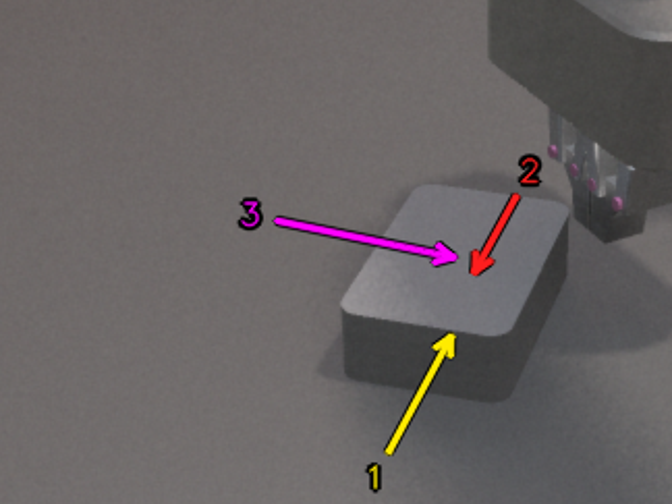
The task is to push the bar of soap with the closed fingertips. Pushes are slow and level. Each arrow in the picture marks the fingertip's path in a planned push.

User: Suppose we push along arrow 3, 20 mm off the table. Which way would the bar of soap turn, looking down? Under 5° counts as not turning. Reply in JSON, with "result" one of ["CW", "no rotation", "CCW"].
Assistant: {"result": "CW"}
